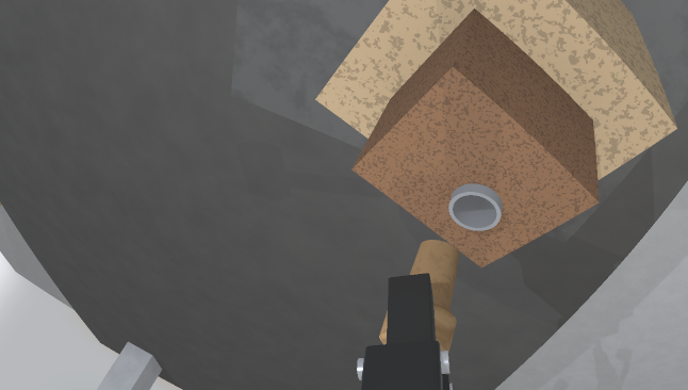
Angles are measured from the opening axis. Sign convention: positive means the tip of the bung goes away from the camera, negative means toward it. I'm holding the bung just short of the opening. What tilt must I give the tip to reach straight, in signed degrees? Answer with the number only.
13

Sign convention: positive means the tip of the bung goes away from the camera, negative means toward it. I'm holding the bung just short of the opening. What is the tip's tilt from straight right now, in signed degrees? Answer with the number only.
-13

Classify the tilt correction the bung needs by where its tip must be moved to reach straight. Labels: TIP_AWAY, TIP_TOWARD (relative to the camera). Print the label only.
TIP_AWAY

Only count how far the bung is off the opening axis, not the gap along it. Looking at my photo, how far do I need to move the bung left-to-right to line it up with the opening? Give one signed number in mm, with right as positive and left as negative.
+7.6 mm

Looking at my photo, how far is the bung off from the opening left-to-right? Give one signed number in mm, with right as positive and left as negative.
-7.6 mm

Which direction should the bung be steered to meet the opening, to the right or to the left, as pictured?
It should be steered to the right.

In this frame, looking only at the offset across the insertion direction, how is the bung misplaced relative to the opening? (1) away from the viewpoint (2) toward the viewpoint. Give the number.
1

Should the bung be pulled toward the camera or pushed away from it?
pulled

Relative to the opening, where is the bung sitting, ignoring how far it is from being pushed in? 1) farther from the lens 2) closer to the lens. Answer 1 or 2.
1
